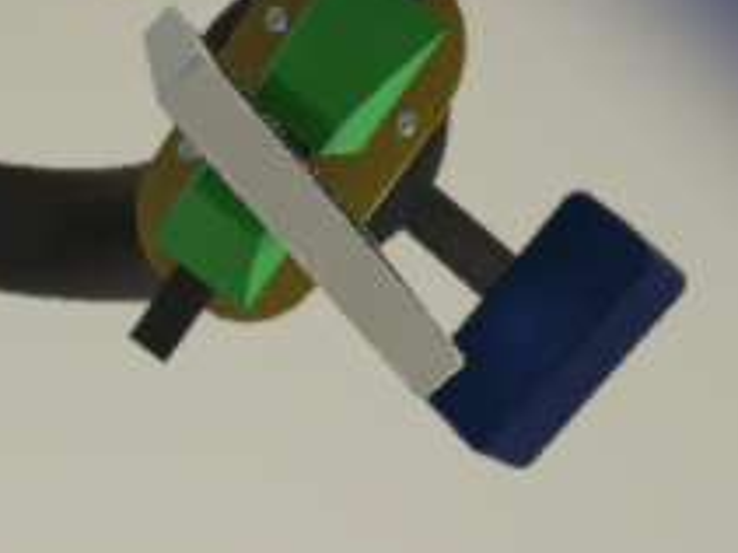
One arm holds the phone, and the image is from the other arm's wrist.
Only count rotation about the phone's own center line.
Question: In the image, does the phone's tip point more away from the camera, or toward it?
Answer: Toward

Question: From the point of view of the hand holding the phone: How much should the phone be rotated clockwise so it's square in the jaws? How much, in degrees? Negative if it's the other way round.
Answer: 12
